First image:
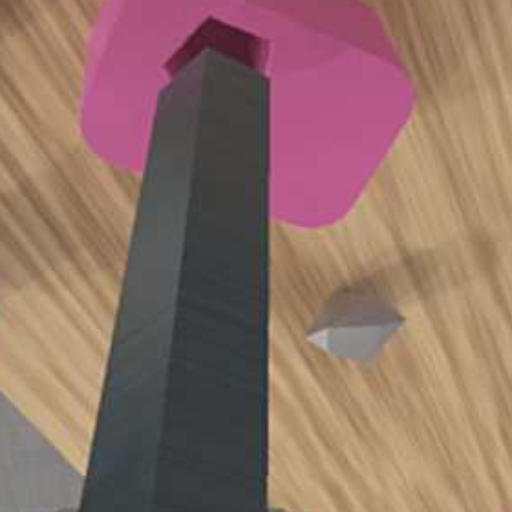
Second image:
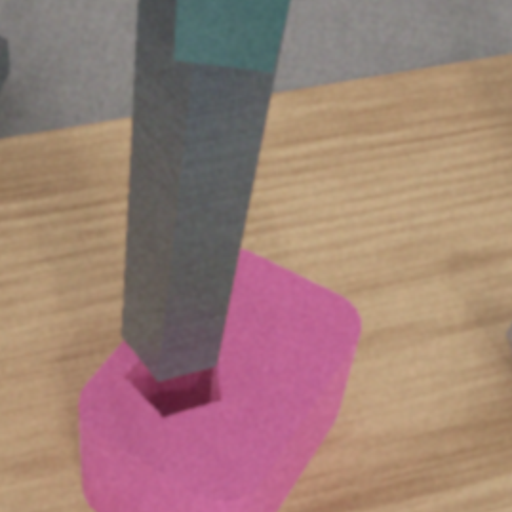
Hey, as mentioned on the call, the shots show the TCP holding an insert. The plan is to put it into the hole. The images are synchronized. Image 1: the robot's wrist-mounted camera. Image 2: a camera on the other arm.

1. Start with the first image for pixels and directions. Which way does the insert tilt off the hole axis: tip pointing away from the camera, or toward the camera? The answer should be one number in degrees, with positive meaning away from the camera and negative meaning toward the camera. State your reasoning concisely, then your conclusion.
If it were straight, the insert would be seen about 28° from end-on
It's seen about 30° from end-on
Its back end leans 30 - 28 = 2° away from the camera, so its tip points toward the camera
Answer: -2
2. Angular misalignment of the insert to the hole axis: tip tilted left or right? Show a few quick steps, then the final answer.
Tip at [217, 99]
50 mm back along its center line: [202, 267]
If it were straight, that would be at [240, 256]
The difference has a component of 39.3 px left
At about 6.63 px/mm, that's 39.3 / 6.63 = 5.9 mm
Its back end leans asin(5.9 / 50) = 7° that way, so its tip points right
Answer: right
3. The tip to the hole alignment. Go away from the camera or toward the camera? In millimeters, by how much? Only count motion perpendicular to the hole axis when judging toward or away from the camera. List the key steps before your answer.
The first image: tip at [217, 99], hole at [221, 70]
The second image: tip at [173, 339], hole at [176, 374]
Let g be the gap along the axis, d the offset away from the first image's camera, and s the offset to the right in the first image
s ≈ -1.5 mm
In the first image it looks 5.3 mm out along the axis: 0.44 g + 0.9 d + 0.01 s = 5.3
In the second image it looks 7.6 mm out along the axis: 0.59 g + 0.04 d + 0.81 s = 7.6
Solving: g = 15.0 mm, d = -1.4 mm
Answer: away, 1.4 mm
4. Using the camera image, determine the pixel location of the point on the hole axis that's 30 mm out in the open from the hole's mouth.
[232, 144]
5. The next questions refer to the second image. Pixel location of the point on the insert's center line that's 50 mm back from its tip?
[192, 192]
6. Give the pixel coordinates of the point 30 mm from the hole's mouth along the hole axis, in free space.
[183, 288]
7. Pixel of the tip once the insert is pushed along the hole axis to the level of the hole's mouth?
[170, 380]
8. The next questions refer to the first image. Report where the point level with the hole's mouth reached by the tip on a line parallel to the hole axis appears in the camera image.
[212, 65]
